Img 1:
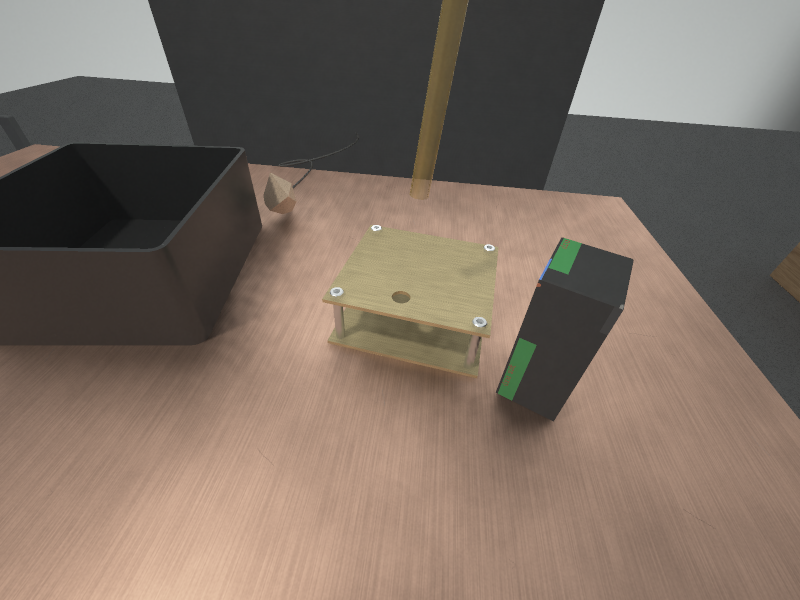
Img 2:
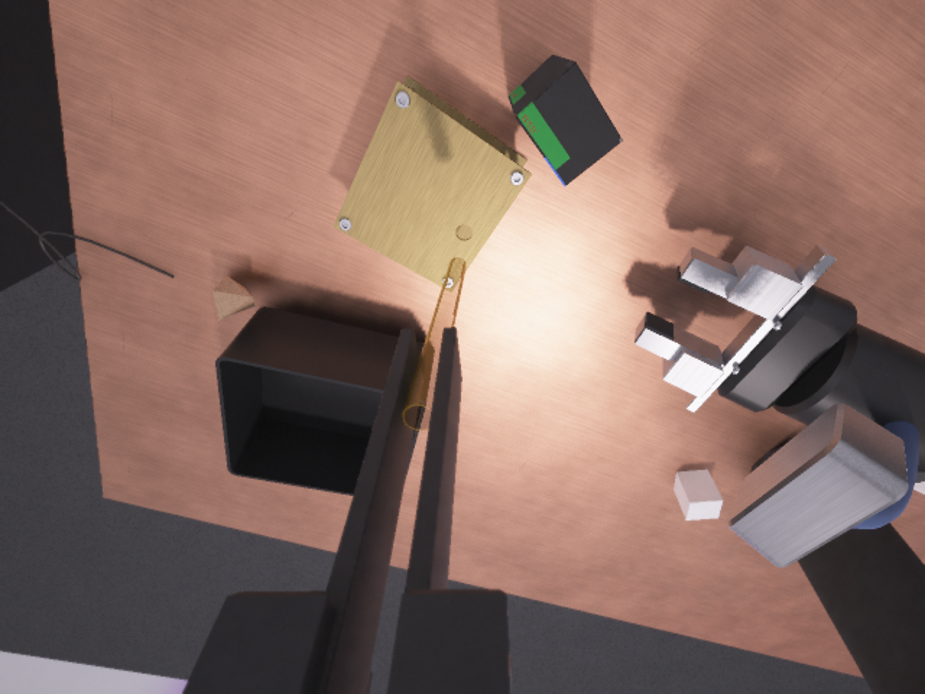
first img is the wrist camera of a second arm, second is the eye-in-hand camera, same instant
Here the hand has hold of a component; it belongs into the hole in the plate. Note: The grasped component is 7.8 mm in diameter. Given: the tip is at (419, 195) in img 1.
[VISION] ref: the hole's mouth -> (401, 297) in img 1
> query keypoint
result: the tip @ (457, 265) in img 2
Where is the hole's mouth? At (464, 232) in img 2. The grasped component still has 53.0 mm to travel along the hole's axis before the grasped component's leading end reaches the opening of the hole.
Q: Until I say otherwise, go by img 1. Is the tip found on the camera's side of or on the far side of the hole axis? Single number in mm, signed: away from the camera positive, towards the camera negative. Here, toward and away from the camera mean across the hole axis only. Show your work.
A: Img 1: tip at (419, 195), hole at (401, 297)
Img 2: tip at (457, 265), hole at (464, 232)
Let g be the gap along the axis, d the offset away from img 1's camera, and s the offset to the right in img 1
s ≈ 4.6 mm
In img 1 it looks 41.5 mm out along the axis: 0.76 g + 0.66 d - 0.01 s = 41.5
In img 2 it looks -1.2 mm across the axis (right is positive): -0.97 d + 0.24 s = -1.2
Solving: g = 52.6 mm, d = 2.4 mm
Answer: 2.4
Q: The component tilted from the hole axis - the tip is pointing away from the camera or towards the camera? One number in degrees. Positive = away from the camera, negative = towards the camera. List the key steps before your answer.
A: If it were straight, the component would be seen about 65° from end-on
It's seen about 69° from end-on
Its tail end leans 69 - 65 = 4° away from the camera, so its tip points towards the camera
Answer: -4
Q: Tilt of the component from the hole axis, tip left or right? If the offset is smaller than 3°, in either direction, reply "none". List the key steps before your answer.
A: Tip at (419, 195)
50 mm back along its center line: (446, 47)
If it were straight, that would be at (431, 46)
The difference has a component of 15.2 px right
At about 3.15 px/mm, that's 15.2 / 3.15 = 4.8 mm
Its tail end leans asin(4.8 / 50) = 6° that way, so its tip points left
Answer: left
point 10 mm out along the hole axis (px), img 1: (402, 281)
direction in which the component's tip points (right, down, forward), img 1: [-0.14, 0.79, 0.60]
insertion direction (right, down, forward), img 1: [-0.04, 0.75, 0.65]
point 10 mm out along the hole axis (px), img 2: (463, 239)
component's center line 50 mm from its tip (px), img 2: (445, 312)
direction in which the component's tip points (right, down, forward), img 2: [0.05, -0.49, 0.87]
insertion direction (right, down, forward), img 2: [0.02, -0.59, 0.81]
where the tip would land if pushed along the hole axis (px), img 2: (463, 223)
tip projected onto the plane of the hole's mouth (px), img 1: (410, 294)
